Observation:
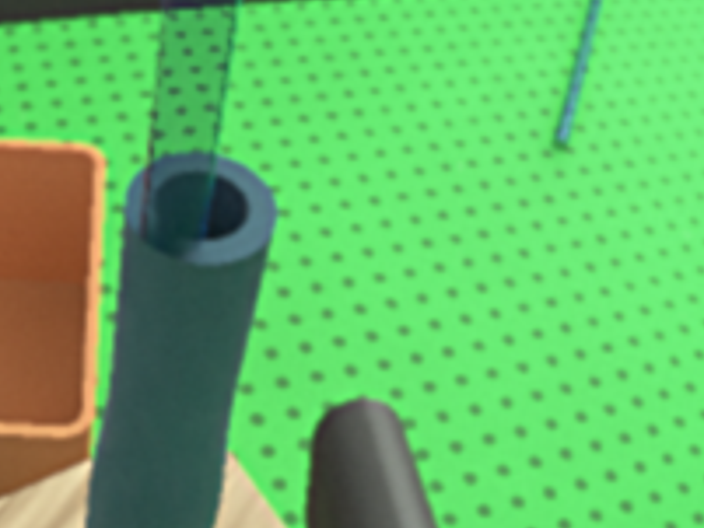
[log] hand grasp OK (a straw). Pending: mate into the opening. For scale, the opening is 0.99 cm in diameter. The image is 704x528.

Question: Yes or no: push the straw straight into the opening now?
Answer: No. Move the straw 2.5 mm to the right and 4.9 mm away from the viewer. Then guide it straight in.

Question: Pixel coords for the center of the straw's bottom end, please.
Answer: (171, 231)

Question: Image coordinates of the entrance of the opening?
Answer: (201, 204)

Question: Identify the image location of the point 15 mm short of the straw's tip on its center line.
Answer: (186, 117)

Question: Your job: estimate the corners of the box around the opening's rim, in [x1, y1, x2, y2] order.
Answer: [152, 170, 249, 241]

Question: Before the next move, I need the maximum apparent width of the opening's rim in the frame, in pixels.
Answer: 98 px

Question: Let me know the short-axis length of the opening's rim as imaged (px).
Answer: 70 px

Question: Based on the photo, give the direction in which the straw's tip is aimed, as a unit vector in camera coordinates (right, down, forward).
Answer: [-0.05, 0.73, 0.68]

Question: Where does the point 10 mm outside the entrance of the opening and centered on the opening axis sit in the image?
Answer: (212, 132)

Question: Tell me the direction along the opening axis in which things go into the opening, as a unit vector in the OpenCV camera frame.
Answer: [-0.05, 0.73, 0.68]

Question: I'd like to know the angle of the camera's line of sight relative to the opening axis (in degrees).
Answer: 44°

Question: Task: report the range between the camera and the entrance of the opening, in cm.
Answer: 11.4 cm

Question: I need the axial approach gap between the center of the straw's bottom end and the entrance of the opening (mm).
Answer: 0.8 mm

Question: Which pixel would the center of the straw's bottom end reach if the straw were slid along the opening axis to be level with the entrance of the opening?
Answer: (171, 237)

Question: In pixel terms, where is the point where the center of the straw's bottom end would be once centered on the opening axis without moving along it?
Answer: (202, 199)
